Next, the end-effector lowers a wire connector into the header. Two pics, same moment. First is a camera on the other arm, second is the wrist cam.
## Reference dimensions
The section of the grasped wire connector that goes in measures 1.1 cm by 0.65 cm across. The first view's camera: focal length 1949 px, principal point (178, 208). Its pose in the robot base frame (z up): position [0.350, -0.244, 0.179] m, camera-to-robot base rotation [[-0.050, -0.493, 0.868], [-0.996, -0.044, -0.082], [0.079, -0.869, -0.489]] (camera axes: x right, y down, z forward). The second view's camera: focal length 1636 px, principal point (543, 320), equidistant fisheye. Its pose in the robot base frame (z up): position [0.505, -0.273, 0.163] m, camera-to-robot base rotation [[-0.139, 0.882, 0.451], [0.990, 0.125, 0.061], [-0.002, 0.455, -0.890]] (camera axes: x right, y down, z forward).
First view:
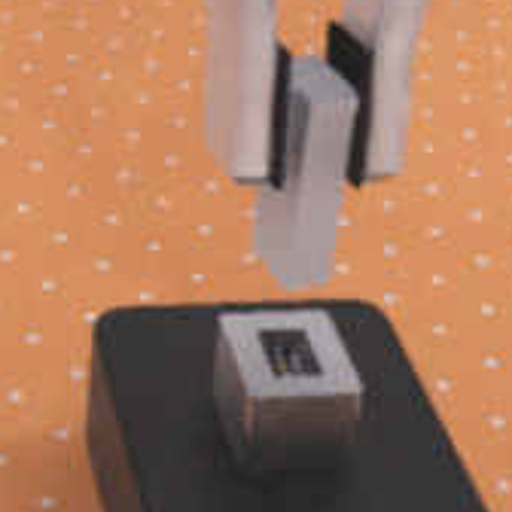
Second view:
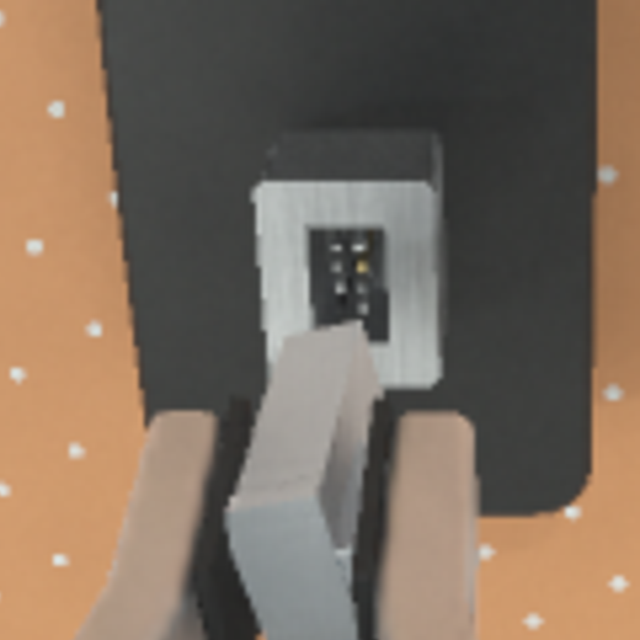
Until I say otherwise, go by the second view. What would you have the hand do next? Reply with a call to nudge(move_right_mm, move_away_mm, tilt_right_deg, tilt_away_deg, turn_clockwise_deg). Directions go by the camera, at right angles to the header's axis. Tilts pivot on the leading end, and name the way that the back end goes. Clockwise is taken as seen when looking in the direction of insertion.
nudge(-1.4, -3.2, 1, 1, 13)
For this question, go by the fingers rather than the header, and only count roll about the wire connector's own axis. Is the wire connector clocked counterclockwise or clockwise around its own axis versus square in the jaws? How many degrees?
13° counterclockwise
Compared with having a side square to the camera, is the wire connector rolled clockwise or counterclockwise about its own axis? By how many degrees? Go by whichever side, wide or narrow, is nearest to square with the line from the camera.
28° counterclockwise
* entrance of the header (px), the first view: (289, 352)
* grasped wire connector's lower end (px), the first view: (289, 266)
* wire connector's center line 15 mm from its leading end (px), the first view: (302, 169)
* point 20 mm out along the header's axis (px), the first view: (306, 224)
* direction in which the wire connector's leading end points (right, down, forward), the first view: [-0.09, 0.86, 0.50]
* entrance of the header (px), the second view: (348, 286)
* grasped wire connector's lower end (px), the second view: (341, 384)
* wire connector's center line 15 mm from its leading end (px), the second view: (318, 479)
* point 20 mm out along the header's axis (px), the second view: (320, 399)
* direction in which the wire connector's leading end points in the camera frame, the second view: [0.01, -0.44, 0.90]
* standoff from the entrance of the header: 11.5 mm
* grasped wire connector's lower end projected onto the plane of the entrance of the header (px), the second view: (355, 321)
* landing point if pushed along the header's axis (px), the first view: (280, 338)
